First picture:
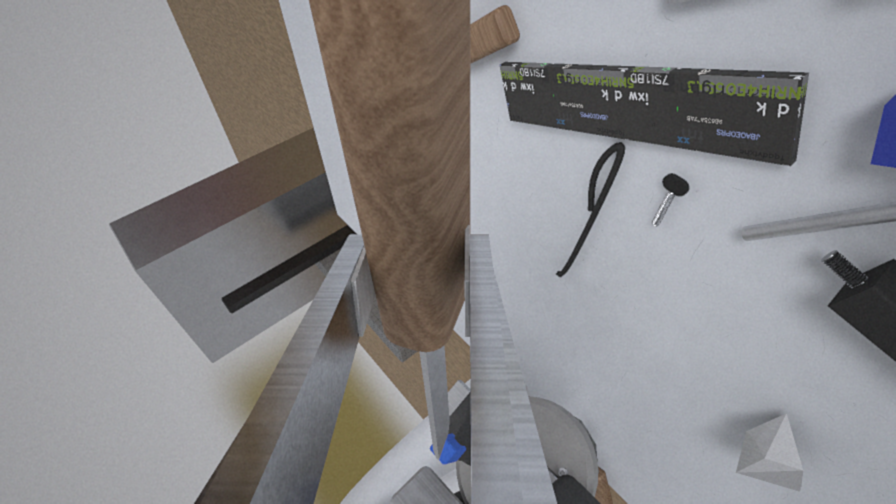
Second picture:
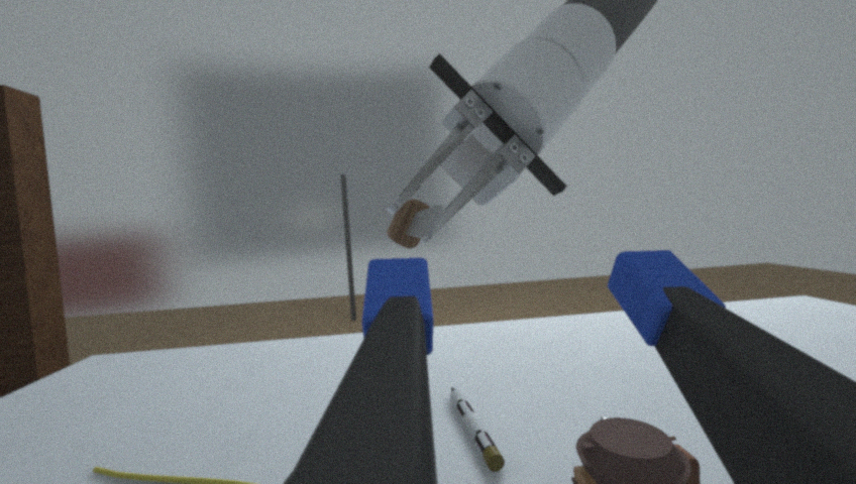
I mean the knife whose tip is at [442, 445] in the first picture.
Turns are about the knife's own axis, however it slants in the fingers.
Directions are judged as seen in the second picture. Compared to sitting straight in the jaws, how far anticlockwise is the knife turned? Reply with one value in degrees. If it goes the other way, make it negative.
17.4

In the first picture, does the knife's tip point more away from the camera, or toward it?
Away

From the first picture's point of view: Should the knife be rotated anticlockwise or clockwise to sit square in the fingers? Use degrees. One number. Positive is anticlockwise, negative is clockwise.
17.4

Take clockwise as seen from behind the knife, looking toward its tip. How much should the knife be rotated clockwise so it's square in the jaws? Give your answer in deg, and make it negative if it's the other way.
-17.4

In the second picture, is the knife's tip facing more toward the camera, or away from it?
Toward
